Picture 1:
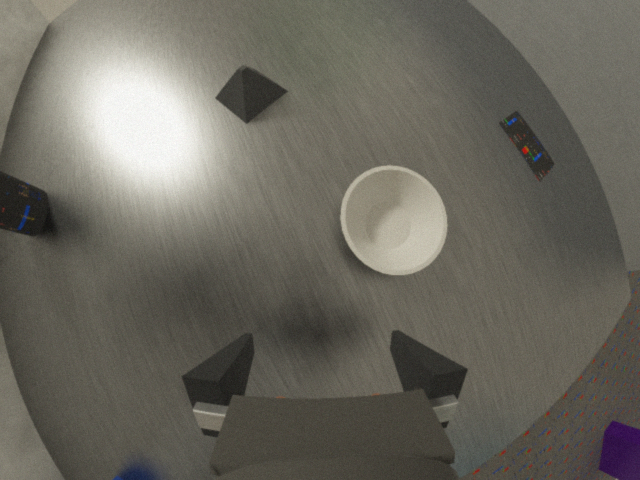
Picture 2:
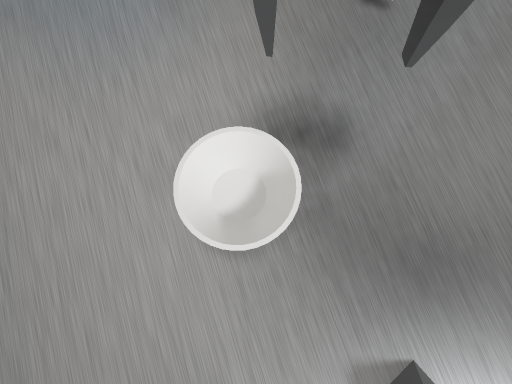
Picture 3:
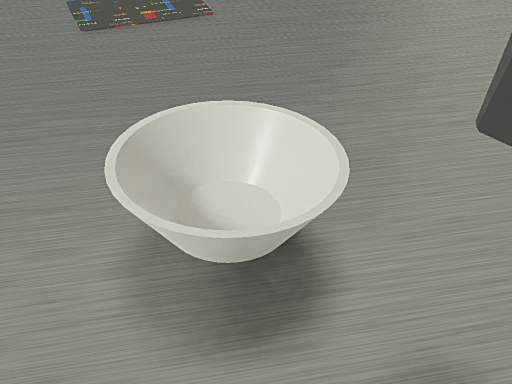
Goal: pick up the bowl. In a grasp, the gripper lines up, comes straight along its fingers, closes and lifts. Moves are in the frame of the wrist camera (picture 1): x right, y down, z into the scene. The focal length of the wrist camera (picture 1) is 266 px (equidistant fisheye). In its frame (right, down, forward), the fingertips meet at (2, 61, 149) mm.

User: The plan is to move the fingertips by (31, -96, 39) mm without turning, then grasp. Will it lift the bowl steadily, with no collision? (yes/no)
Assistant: no

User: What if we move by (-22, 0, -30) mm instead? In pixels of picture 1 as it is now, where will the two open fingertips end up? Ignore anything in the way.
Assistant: (200, 359) and (363, 363)

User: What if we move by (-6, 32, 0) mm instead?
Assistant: (248, 385) and (378, 384)

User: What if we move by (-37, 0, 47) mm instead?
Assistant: (223, 317) and (328, 319)
